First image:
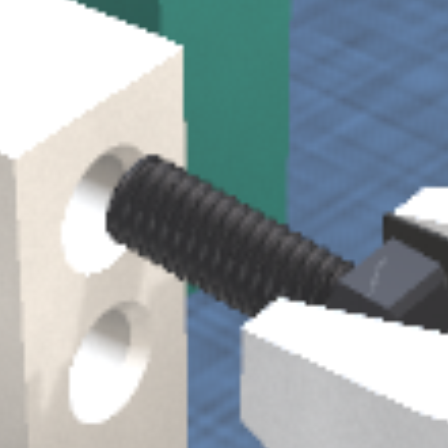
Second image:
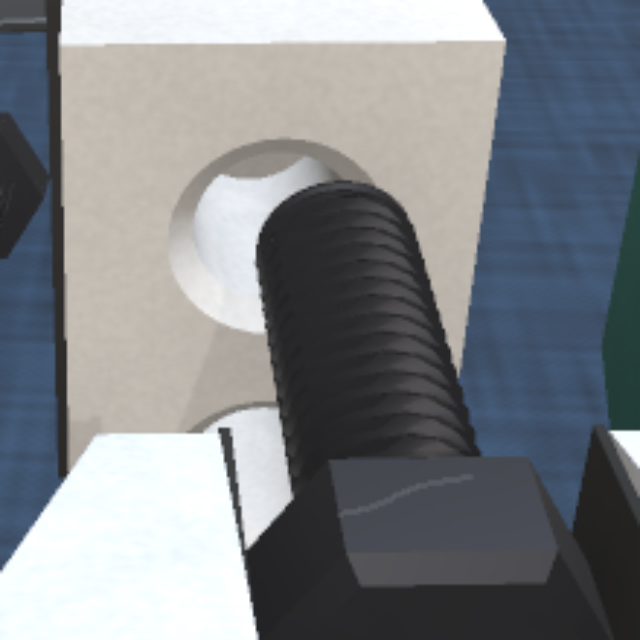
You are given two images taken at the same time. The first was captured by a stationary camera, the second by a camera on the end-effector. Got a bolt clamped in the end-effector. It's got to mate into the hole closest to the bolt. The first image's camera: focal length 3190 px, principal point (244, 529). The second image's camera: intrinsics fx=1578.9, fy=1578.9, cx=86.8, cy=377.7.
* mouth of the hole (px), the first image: (106, 209)
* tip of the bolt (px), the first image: (133, 196)
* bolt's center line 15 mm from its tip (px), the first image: (232, 252)
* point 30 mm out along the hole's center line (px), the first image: (307, 299)
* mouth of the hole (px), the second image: (277, 239)
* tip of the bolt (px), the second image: (333, 243)
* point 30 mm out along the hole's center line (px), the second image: (326, 481)
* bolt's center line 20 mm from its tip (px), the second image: (374, 425)
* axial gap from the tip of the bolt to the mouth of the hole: 0.9 mm
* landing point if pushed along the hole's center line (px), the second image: (332, 238)
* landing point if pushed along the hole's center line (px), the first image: (128, 194)

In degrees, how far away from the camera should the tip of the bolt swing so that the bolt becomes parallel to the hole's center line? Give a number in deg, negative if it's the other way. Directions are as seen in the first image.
6

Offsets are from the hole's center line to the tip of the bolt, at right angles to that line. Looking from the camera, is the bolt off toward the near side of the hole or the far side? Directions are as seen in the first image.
Far side

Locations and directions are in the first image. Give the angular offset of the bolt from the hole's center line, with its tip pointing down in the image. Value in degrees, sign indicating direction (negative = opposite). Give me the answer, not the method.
-5
